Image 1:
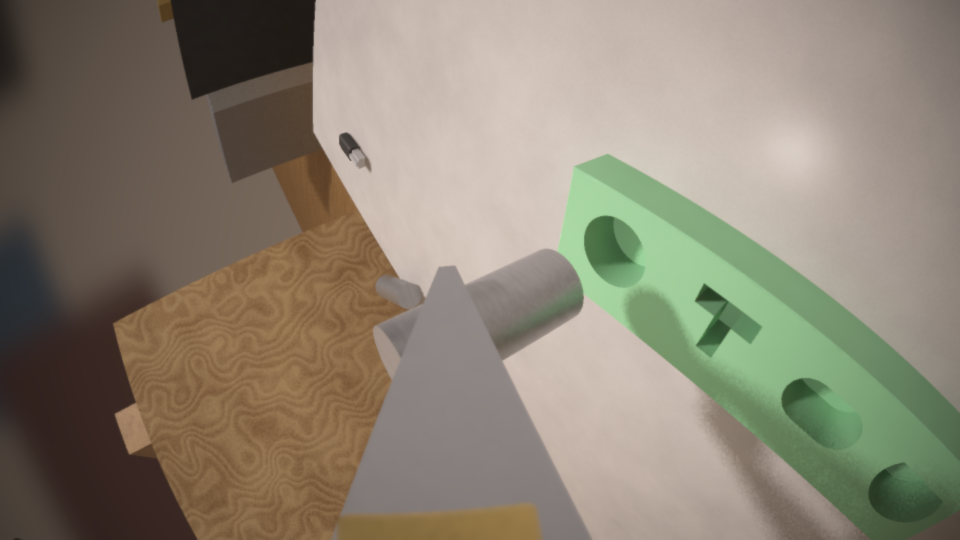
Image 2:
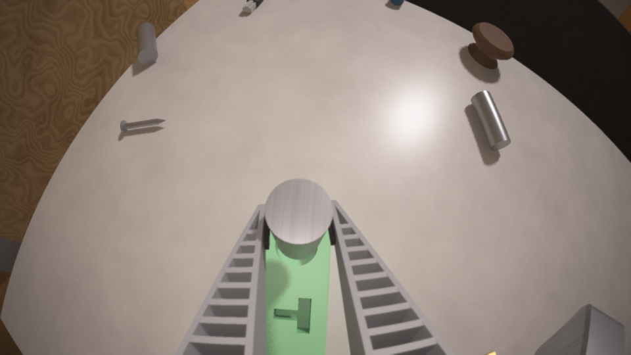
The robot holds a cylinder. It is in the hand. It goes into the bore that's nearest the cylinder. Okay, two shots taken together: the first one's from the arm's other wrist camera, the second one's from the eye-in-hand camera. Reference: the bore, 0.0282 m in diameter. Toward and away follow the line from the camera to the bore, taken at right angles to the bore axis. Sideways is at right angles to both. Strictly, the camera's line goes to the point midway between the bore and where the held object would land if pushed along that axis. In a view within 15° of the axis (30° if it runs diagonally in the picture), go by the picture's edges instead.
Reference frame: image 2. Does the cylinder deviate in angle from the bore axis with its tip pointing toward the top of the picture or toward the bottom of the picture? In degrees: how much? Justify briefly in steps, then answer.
Tip at (297, 238)
50 mm back along its center line: (298, 215)
If it were straight, that would be at (295, 220)
The difference has a component of 5.3 px toward the top of the picture
At about 2.61 px/mm, that's 5.3 / 2.61 = 2.0 mm
Its tail end leans asin(2.0 / 50) = 2° that way, so its tip points toward the bottom of the picture
Answer: Down, 2°
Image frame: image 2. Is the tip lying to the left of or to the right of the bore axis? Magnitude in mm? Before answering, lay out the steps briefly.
Tip at (297, 238), bore at (296, 245)
Gap along the axis ≈ 30.6 mm
Pushed straight in, it lands at (298, 244)
Its miss has a component of 2.1 px to the right
Scale that way ≈ 1.52 px/mm
Offset = 2.1 / 1.52 = 1.4 mm
Answer: Right, 1.4 mm
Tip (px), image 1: (555, 284)
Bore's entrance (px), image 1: (613, 252)
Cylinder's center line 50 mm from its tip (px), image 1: (417, 356)
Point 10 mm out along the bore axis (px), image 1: (596, 263)
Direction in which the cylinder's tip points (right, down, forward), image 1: [0.81, -0.37, 0.46]
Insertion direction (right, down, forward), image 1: [0.78, -0.40, 0.47]
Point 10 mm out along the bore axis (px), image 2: (296, 243)
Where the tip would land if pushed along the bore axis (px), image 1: (612, 248)
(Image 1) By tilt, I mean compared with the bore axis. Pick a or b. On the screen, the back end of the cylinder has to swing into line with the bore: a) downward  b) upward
a
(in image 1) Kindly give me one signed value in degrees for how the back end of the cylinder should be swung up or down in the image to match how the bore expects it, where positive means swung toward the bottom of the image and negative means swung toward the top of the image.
+3°
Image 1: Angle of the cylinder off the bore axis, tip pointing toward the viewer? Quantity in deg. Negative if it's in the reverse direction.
0
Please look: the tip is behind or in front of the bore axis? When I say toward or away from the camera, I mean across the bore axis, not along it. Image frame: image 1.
In front
